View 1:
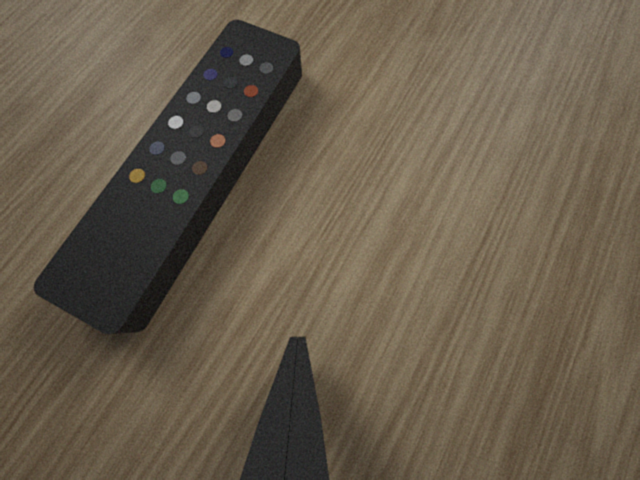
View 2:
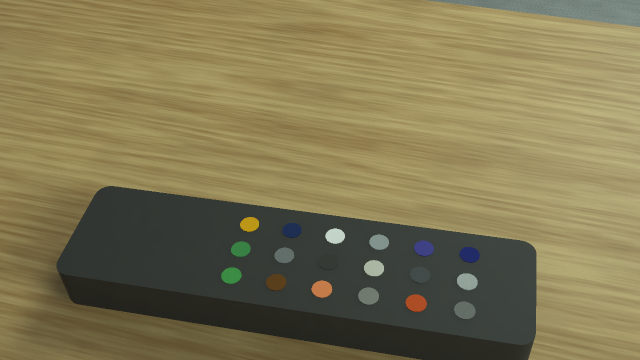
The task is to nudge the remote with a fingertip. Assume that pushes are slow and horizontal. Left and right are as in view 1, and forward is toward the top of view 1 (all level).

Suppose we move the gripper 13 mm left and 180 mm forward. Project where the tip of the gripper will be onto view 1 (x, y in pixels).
(283, 23)

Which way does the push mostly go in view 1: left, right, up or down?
up

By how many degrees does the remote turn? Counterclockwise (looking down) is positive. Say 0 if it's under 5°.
10
